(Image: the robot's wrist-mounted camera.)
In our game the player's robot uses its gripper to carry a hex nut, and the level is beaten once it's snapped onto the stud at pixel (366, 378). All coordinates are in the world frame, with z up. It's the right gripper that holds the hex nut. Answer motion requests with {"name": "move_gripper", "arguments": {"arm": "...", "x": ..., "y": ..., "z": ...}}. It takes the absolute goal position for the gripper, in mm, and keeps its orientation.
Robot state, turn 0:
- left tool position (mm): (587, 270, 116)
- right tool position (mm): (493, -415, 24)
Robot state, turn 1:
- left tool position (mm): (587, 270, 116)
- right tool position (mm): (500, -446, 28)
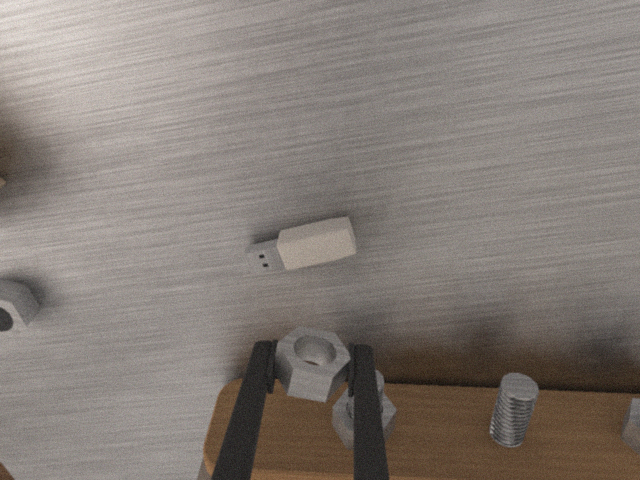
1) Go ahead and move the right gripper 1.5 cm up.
{"name": "move_gripper", "arguments": {"arm": "right", "x": 500, "y": -446, "z": 43}}
